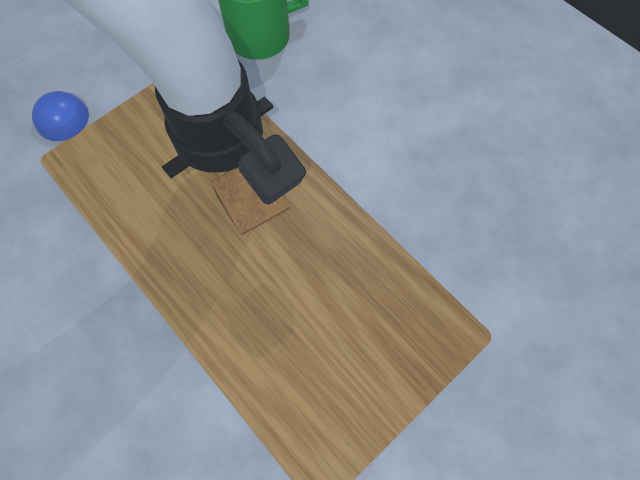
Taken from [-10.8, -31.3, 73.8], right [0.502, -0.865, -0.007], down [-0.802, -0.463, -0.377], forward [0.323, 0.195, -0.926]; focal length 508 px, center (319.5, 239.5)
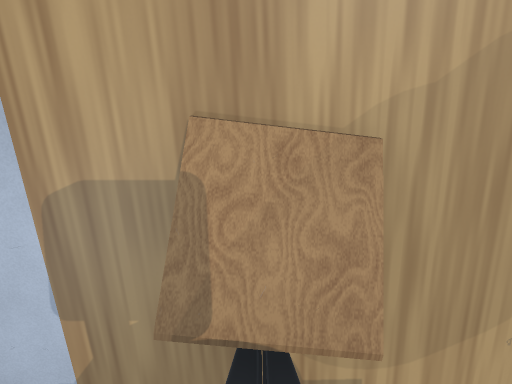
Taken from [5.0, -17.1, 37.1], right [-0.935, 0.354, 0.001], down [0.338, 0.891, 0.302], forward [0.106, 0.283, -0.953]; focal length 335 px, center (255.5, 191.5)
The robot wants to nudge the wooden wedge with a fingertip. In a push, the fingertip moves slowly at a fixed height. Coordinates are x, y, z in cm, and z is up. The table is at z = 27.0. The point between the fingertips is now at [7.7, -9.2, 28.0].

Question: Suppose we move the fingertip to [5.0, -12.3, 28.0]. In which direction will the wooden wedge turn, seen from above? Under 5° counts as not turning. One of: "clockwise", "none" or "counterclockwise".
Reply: counterclockwise

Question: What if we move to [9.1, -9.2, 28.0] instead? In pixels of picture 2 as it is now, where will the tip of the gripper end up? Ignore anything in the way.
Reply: [223, 360]

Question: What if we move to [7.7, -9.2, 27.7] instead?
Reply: [261, 341]

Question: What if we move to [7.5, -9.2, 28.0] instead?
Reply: [268, 347]
